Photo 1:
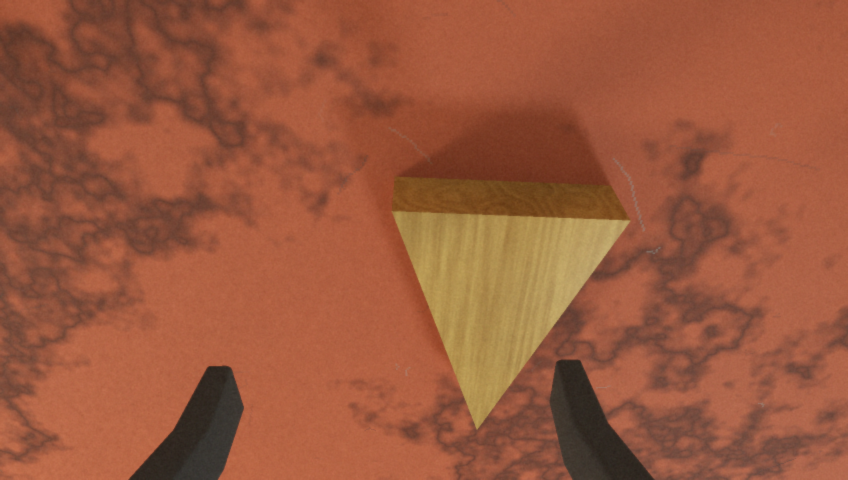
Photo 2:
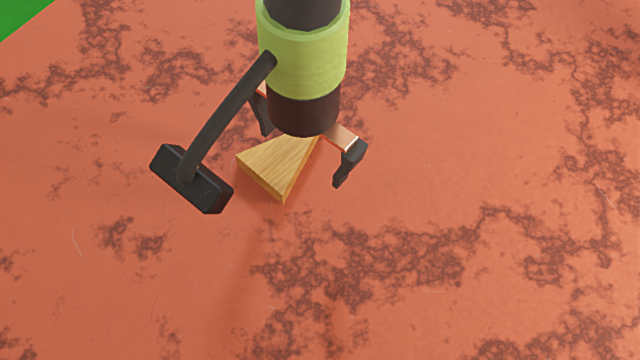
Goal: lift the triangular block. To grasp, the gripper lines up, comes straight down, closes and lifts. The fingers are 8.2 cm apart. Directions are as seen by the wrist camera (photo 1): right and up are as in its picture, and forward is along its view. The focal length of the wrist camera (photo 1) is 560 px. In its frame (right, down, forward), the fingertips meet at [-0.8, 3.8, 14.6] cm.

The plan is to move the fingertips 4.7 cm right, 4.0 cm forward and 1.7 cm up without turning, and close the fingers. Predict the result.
It's held firmly, and lifts cleanly.

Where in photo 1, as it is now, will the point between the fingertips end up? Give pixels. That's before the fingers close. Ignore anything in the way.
[543, 303]
